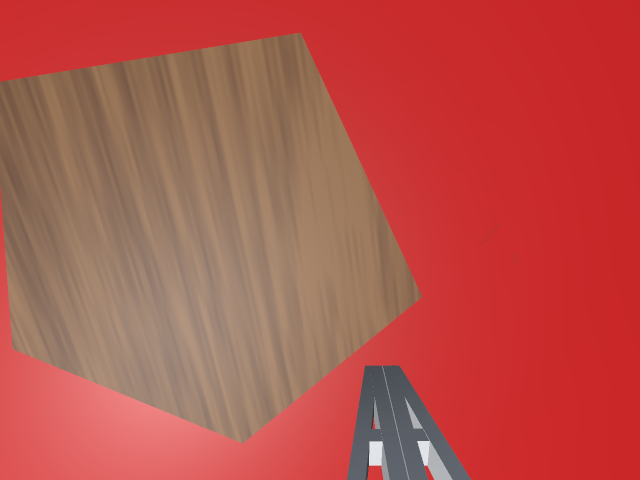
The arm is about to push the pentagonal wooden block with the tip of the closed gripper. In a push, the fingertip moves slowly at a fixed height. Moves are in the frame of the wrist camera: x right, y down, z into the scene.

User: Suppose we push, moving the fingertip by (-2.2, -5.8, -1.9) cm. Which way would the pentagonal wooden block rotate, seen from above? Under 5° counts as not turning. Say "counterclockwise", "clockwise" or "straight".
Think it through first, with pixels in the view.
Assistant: The push goes from (381, 374) to (296, 136).
In the view, it goes mostly up.
The center of mass is at (214, 237). Projected to the push's height, it's at (221, 228).
The push's line passes right of the center of mass.
Pushing up, right of the center of mass, turns it counterclockwise.
Answer: counterclockwise
